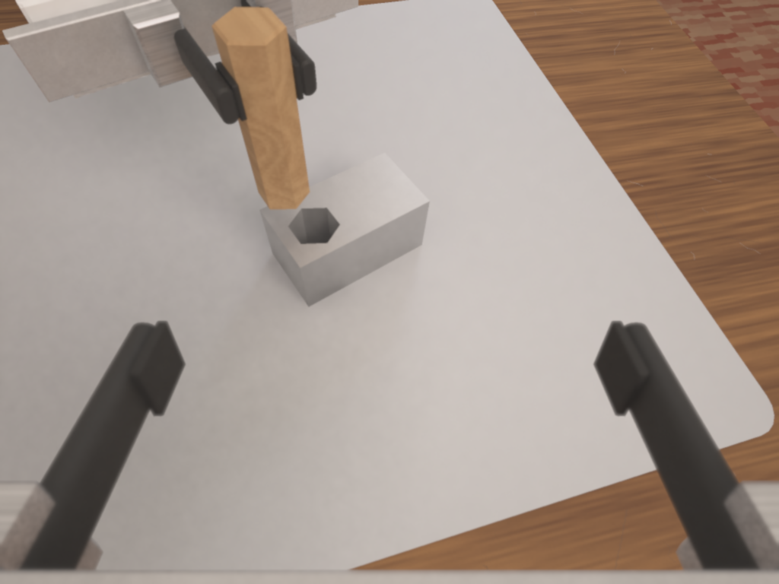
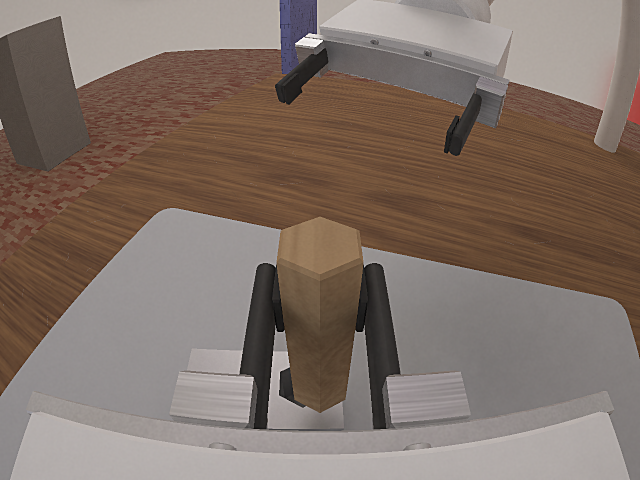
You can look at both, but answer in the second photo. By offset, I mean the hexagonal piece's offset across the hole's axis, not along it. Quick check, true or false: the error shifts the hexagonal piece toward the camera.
True
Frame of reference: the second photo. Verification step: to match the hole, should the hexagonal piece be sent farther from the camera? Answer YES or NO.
YES
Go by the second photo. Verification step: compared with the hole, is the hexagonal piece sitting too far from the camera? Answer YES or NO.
NO
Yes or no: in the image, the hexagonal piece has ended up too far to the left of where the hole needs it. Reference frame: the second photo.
No
